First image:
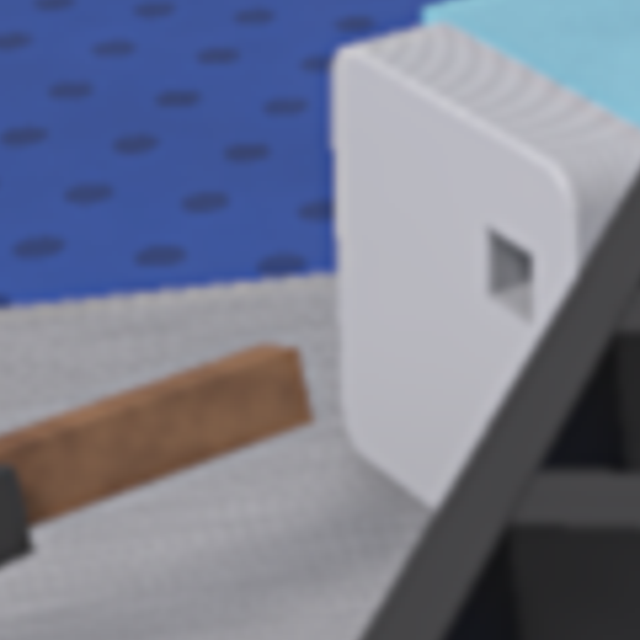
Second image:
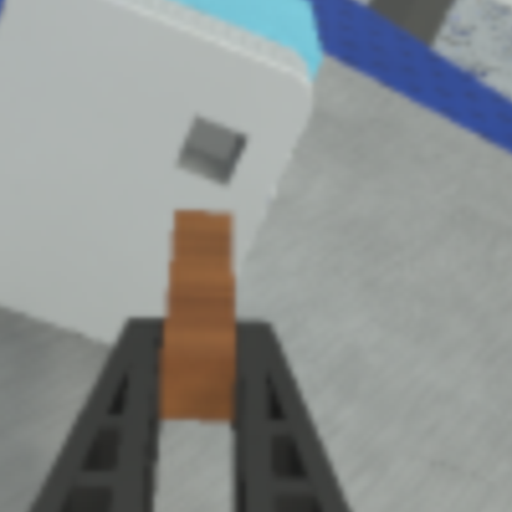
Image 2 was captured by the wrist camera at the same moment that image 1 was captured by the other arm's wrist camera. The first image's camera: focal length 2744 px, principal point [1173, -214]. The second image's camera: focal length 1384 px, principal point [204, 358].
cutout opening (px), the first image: [509, 275]
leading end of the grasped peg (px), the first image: [288, 382]
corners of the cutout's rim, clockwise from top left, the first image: [486, 225], [532, 254], [533, 326], [487, 297]
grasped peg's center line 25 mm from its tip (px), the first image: [72, 460]
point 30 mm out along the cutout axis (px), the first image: [279, 357]
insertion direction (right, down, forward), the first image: [0.68, -0.18, 0.71]
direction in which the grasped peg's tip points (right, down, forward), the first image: [0.68, -0.18, 0.71]
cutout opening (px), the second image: [211, 151]
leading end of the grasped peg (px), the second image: [203, 238]
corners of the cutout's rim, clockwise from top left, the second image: [195, 115], [249, 136], [227, 186], [174, 166]
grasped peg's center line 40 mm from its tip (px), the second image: [198, 365]
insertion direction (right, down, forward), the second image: [0.01, -0.47, 0.88]
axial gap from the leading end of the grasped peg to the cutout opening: 29.3 mm
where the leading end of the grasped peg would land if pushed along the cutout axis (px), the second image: [205, 169]
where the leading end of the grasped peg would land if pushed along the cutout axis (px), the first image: [511, 302]
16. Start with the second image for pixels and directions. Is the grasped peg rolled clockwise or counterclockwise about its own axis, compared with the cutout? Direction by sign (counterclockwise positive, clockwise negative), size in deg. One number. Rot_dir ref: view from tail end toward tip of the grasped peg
20
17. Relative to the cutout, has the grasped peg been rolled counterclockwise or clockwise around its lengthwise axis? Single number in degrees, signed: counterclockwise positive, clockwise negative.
20
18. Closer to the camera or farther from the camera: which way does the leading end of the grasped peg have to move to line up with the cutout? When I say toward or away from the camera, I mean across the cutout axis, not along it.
closer
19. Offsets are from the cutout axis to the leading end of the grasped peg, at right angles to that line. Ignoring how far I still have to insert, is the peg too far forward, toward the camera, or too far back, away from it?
It's too far back.
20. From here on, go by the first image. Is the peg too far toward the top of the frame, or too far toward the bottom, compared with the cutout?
Too far toward the bottom
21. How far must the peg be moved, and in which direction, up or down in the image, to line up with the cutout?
3.0 mm up
